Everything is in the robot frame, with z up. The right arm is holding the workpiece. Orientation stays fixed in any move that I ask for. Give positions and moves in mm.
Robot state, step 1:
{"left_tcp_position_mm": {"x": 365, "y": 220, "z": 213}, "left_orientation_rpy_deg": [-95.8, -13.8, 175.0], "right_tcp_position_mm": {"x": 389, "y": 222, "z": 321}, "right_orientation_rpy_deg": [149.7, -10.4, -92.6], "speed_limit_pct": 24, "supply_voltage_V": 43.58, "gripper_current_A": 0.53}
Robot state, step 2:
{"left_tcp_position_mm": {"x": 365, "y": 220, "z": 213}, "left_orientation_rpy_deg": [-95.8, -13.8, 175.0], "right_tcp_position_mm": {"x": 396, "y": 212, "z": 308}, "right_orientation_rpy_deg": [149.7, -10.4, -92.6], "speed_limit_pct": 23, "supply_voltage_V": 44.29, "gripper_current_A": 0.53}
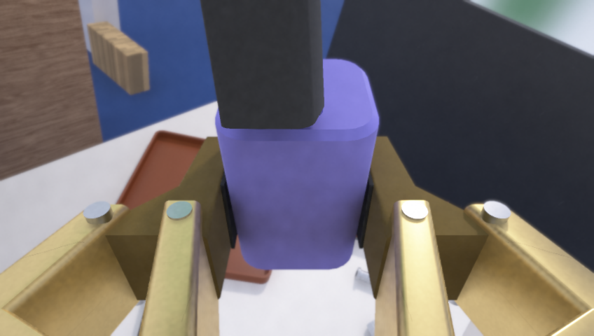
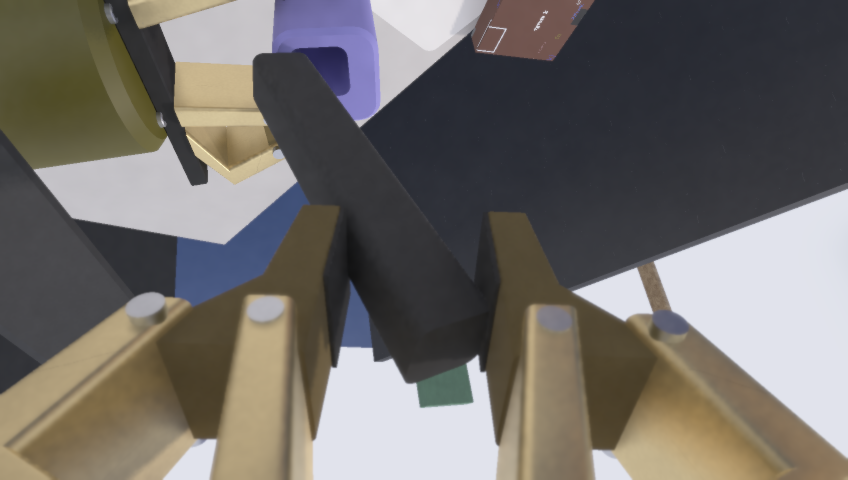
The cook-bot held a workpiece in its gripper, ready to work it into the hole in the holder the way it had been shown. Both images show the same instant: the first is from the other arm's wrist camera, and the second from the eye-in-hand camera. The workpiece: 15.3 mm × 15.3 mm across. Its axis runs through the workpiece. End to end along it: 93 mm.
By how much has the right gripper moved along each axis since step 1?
{"x": 7, "y": -10, "z": -13}

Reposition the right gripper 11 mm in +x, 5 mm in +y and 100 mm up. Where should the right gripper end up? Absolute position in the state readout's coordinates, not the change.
{"x": 407, "y": 217, "z": 408}
